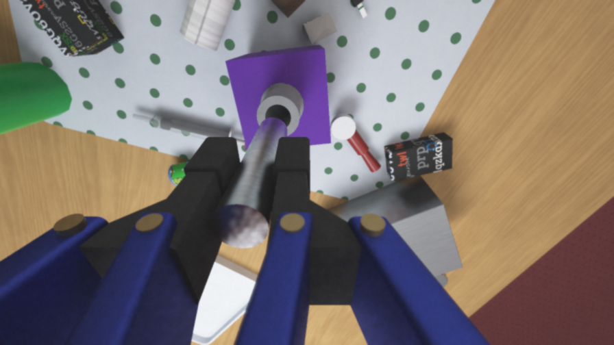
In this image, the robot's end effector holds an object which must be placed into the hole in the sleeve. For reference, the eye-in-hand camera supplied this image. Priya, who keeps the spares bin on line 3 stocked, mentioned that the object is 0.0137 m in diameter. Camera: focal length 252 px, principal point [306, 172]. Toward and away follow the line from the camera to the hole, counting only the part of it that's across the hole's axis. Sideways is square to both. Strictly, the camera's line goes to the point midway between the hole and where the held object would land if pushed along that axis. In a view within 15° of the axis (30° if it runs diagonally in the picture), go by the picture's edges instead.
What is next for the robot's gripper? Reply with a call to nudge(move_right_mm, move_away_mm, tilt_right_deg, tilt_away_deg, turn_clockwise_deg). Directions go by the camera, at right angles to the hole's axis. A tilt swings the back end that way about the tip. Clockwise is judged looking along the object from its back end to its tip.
nudge(0.0, 0.0, 0, 0, 0)
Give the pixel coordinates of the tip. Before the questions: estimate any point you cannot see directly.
[273, 131]
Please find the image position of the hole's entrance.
[278, 117]
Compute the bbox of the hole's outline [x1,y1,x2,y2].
[265, 104, 291, 129]
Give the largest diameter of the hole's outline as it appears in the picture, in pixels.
26
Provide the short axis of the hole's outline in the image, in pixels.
25
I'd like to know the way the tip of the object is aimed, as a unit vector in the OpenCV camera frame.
[0.00, -0.48, 0.88]
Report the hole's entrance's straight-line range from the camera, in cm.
14.4 cm
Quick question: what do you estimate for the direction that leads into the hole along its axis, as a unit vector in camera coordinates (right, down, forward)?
[0.00, -0.48, 0.88]
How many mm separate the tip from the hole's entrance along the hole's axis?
23.0 mm
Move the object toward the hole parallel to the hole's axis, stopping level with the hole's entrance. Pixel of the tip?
[278, 117]
